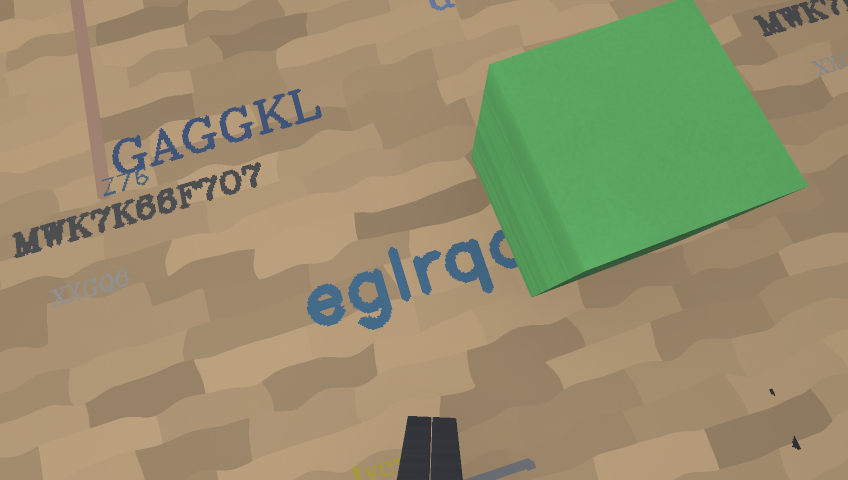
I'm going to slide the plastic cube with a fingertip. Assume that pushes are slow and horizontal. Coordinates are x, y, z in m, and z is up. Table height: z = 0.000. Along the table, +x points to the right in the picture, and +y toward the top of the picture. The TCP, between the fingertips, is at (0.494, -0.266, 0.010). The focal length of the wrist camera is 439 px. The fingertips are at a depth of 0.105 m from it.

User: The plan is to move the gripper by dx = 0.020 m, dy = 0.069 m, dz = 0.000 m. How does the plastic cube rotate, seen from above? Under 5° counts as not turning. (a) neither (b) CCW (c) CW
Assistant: c

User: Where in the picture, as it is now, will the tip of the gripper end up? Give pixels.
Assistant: (501, 170)
